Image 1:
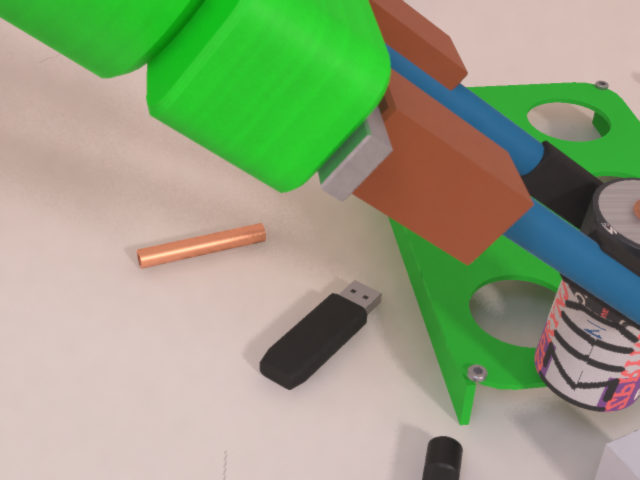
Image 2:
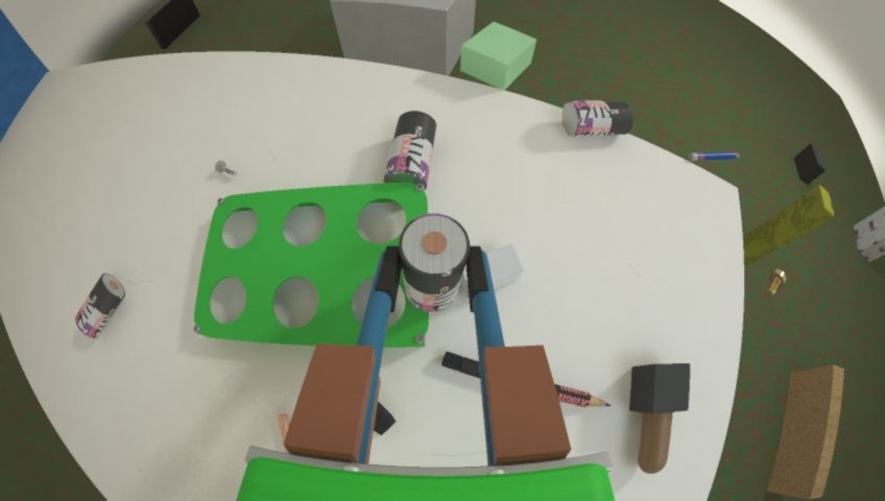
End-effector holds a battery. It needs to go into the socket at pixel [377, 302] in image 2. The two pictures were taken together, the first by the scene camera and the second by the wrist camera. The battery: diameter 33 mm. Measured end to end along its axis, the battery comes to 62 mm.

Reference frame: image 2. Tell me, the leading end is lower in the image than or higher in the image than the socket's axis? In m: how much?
Higher, 0.0092 m
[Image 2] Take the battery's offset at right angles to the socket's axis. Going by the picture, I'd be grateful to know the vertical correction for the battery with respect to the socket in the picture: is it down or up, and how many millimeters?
Down, 9.2 mm
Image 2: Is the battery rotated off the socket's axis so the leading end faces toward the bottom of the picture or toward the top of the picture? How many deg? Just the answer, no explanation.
Down, 4 degrees
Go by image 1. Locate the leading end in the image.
x=587, y=370
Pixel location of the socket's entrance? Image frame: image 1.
x=523, y=309
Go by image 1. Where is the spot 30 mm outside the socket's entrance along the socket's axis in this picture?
x=538, y=238
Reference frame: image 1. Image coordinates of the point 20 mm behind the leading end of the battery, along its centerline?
x=607, y=323
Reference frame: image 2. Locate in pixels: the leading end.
x=431, y=286
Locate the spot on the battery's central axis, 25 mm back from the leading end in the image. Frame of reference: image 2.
x=432, y=272
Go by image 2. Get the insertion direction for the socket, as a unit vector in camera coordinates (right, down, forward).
[0.00, 0.35, 0.94]
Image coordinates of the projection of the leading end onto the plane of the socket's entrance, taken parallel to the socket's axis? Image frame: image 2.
x=431, y=288
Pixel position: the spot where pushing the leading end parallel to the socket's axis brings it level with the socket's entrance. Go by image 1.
x=584, y=383
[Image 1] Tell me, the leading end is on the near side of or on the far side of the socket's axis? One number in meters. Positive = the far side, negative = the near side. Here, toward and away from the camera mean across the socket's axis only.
-0.0268
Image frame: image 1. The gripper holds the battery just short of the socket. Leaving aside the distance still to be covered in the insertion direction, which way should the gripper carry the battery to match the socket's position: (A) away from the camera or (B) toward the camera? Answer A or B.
A
